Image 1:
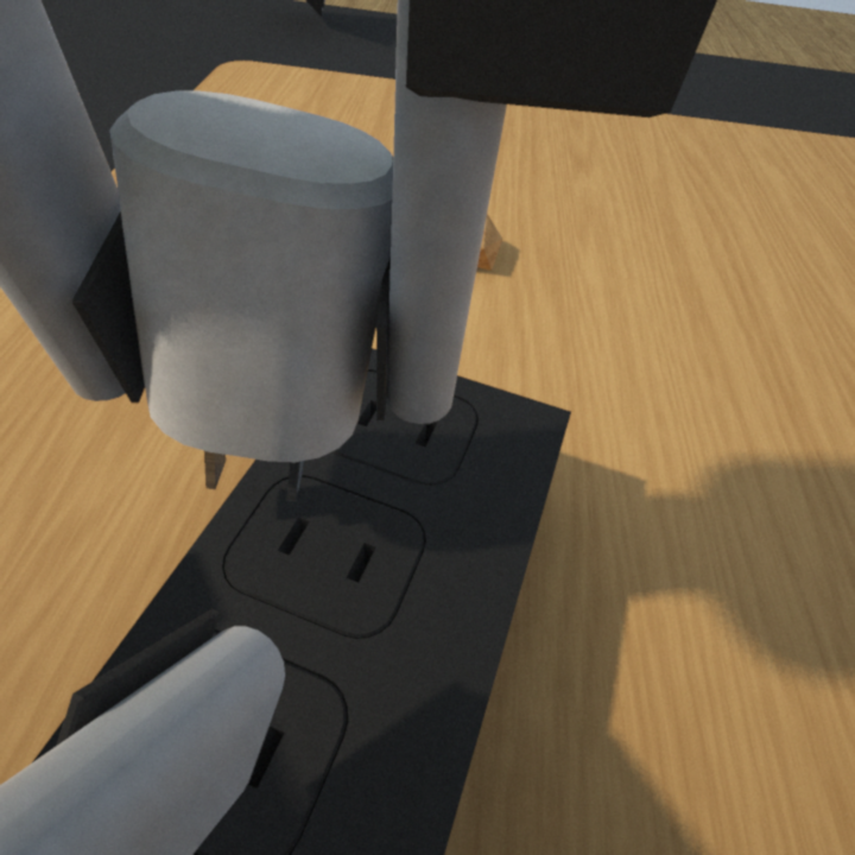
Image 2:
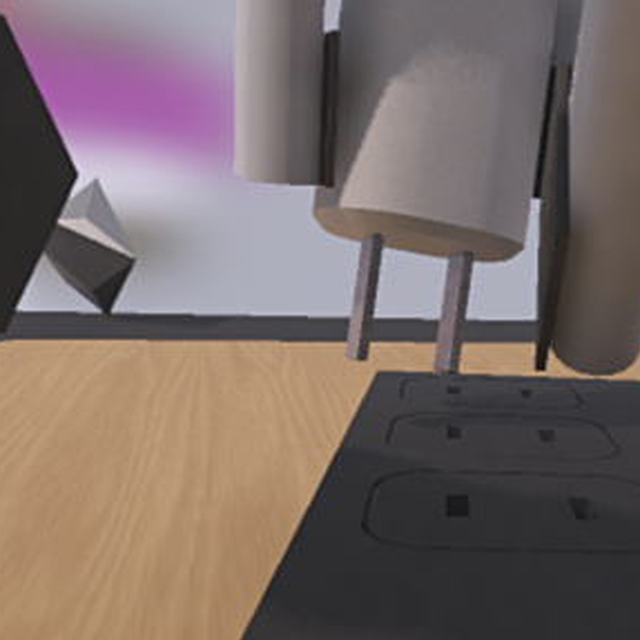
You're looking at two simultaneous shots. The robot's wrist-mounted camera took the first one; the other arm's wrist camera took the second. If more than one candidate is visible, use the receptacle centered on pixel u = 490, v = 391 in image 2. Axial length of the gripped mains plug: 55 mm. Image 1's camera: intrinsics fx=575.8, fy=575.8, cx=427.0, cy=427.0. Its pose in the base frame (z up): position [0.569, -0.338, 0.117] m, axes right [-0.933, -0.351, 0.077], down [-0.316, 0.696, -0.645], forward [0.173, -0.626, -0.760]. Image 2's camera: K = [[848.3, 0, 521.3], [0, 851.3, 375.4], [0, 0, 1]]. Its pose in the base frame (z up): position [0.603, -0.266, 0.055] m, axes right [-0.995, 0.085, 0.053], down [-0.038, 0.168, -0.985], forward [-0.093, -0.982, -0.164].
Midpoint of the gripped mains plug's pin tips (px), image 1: x=255, y=482
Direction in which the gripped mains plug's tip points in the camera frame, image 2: [-0.14, 0.99, 0.00]
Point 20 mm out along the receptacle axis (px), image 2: x=496, y=274
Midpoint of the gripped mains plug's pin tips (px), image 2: x=401, y=366
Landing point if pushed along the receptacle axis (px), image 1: x=262, y=509
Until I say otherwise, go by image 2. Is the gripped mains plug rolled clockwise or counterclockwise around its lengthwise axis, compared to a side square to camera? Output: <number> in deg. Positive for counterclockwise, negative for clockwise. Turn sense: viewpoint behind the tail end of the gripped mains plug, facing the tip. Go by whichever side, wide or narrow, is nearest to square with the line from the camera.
17
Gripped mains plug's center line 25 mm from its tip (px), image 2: x=426, y=184
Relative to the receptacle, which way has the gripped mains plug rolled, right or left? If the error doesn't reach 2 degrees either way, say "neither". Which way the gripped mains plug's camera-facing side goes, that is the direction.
Right
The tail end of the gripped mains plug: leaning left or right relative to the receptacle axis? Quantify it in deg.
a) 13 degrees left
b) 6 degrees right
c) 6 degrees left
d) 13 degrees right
b
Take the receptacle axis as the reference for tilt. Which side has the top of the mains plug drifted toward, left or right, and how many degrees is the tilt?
Right, 6°
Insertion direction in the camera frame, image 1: [-0.08, 0.64, 0.76]
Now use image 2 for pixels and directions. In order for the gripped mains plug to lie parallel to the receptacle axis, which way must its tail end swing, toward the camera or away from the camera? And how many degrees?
9 degrees toward
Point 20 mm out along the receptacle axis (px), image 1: x=401, y=349
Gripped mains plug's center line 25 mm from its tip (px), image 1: x=260, y=363
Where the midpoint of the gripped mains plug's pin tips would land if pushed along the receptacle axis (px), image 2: x=400, y=426
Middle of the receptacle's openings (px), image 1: x=397, y=422
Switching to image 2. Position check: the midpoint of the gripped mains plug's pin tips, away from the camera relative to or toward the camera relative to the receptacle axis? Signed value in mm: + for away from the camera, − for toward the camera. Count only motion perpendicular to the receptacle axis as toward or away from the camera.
-28.5
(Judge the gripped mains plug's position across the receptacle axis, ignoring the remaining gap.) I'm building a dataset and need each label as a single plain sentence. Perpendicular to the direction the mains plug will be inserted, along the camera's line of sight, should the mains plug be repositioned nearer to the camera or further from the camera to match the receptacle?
It should be repositioned further from the camera.
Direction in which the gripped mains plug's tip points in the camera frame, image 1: [-0.22, 0.71, 0.67]
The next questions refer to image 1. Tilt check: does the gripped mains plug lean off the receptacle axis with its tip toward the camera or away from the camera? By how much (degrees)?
5 degrees toward
